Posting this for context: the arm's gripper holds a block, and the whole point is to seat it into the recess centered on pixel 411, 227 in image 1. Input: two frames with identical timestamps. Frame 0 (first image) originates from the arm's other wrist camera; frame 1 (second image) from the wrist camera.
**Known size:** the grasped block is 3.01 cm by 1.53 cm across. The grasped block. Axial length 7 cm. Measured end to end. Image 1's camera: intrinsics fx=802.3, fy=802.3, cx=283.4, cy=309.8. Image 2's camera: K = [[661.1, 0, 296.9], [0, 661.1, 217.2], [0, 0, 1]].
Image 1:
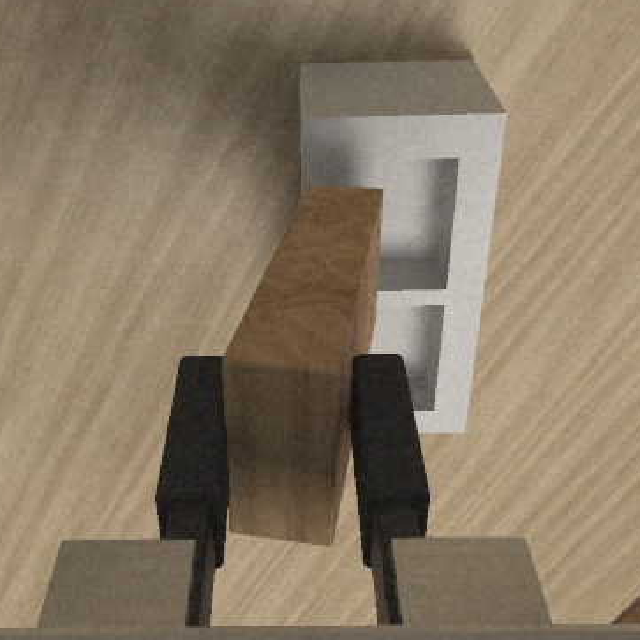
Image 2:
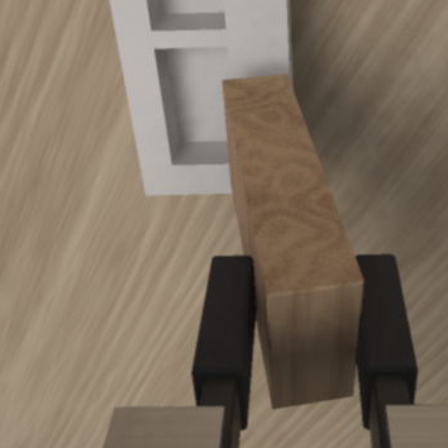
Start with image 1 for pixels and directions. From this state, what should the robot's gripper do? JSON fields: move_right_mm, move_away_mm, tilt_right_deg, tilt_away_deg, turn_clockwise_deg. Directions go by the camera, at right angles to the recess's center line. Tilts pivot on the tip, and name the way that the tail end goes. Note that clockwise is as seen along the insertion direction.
{"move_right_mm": 15.5, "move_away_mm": 4.0, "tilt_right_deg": 9, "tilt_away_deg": 8, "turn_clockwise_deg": -1}
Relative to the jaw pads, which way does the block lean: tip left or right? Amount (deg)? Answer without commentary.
right, 11°
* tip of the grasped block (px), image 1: (343, 253)
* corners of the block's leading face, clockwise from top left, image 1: (308, 183), (383, 187), (375, 318), (307, 312)
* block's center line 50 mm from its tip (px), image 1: (303, 381)
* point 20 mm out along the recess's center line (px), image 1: (424, 274)
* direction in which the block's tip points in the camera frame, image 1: [0.19, -0.47, 0.86]
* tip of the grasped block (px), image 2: (257, 130)
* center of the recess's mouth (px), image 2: (198, 109)
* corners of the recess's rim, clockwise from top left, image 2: (153, 48), (227, 46), (238, 163), (171, 165)
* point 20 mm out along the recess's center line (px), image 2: (187, 145)
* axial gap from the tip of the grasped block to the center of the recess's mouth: 11.9 mm
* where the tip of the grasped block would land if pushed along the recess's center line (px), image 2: (259, 110)
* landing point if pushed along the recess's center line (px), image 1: (340, 226)
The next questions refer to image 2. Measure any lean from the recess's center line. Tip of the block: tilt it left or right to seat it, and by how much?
Right by 12°
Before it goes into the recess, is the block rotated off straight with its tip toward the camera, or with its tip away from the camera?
It's rotated with its tip toward the camera.
